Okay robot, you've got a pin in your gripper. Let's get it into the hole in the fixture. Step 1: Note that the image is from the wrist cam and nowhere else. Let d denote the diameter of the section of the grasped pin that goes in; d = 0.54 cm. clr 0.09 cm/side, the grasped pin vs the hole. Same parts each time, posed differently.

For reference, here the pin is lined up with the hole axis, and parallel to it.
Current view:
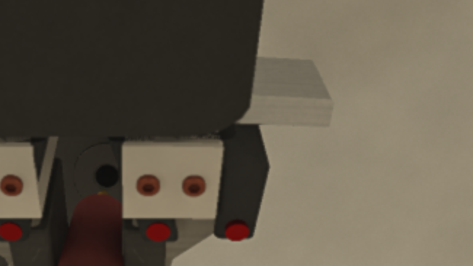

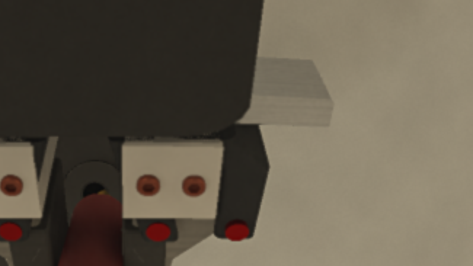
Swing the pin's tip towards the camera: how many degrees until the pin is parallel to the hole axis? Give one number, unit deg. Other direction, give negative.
-4

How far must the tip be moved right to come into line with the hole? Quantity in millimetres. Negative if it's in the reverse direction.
-3

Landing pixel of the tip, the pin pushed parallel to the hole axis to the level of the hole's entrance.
[103, 179]

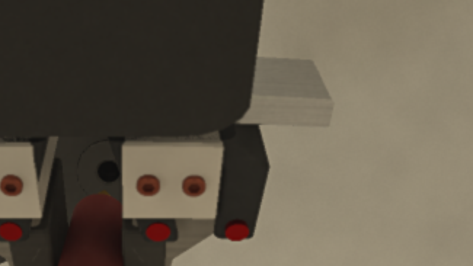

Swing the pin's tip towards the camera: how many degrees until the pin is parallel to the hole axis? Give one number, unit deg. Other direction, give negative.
0

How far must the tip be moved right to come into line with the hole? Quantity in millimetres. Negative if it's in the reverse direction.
0

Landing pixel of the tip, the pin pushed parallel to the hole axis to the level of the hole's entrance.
[108, 167]

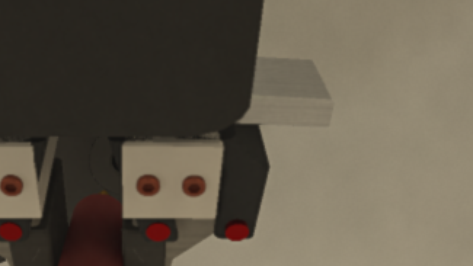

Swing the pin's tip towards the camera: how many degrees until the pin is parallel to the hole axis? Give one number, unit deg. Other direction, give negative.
0

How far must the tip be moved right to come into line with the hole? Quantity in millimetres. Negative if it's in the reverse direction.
4

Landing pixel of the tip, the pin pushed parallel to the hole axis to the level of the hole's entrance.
[106, 181]

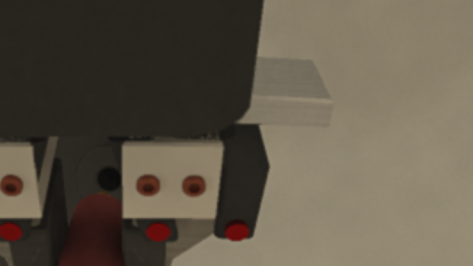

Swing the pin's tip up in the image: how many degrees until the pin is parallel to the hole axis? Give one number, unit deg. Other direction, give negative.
-7

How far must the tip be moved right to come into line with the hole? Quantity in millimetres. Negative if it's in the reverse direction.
0

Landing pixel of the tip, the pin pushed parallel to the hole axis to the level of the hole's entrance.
[109, 184]

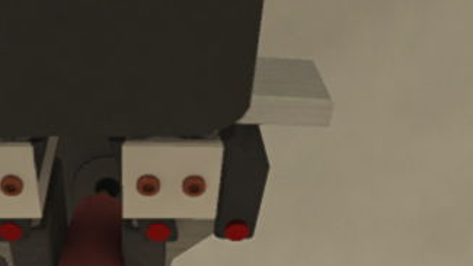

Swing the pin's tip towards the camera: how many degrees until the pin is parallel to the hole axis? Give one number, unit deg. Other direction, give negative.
4

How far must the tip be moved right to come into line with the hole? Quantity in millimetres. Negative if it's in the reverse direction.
1

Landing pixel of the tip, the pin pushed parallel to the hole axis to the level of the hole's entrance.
[103, 183]

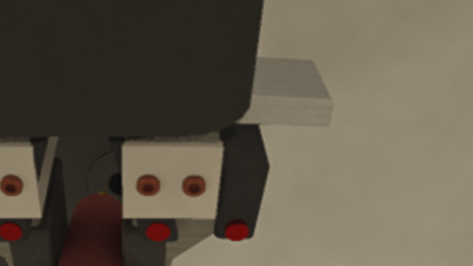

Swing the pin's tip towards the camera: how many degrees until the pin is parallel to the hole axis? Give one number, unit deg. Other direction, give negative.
0

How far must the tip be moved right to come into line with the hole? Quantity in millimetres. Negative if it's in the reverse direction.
4

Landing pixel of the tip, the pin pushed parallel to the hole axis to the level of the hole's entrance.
[106, 178]

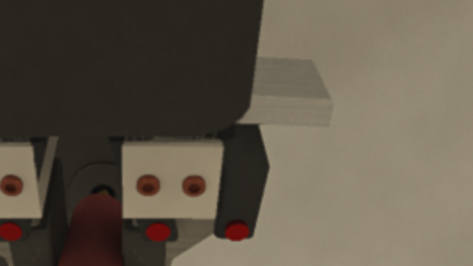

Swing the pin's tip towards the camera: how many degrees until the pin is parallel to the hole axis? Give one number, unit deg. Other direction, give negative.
0

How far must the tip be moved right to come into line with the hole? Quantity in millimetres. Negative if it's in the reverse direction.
0

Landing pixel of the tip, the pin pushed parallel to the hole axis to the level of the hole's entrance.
[105, 186]
